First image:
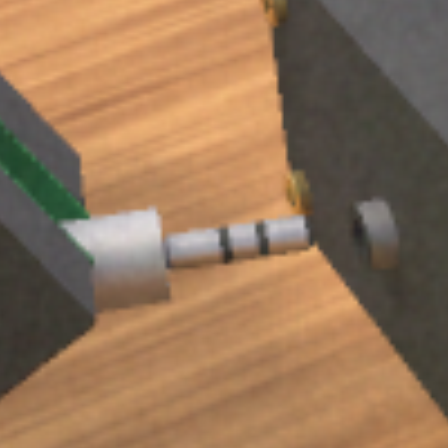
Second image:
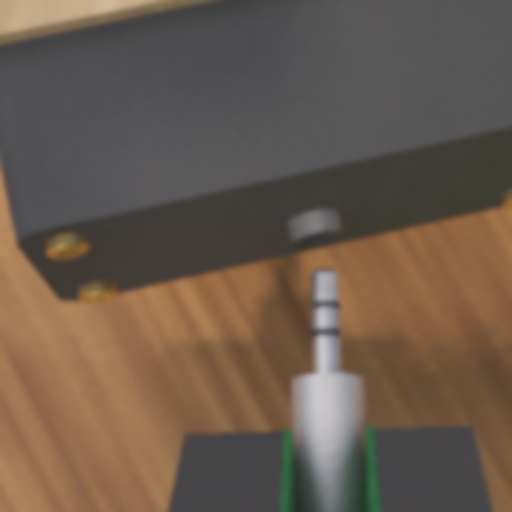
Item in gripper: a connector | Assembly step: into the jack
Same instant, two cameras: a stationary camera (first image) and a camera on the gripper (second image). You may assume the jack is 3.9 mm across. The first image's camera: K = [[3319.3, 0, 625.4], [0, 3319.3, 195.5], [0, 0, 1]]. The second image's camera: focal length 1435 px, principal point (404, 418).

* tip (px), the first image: (311, 231)
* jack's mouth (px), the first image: (360, 238)
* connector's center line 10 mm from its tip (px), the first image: (206, 248)
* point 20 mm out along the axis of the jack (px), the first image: (159, 289)
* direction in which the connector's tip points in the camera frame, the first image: [0.98, -0.15, 0.13]
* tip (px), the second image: (324, 270)
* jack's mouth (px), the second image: (317, 239)
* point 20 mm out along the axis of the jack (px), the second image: (354, 389)
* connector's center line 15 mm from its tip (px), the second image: (327, 387)
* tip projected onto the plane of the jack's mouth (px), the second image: (316, 235)
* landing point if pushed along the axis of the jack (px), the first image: (357, 220)
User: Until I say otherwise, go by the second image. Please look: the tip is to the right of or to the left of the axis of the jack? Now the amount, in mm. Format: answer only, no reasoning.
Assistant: 0.1 mm left
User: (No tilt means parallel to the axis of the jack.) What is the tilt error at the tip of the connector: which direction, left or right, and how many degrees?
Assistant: Right, 12°
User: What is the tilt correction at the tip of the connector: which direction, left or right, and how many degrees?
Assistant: Left, 12°
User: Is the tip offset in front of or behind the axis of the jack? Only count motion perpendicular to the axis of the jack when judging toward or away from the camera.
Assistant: in front
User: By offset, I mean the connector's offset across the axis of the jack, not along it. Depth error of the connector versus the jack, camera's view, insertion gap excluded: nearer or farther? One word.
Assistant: nearer
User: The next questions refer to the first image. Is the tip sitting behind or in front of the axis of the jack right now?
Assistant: in front
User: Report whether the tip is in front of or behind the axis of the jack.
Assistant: in front
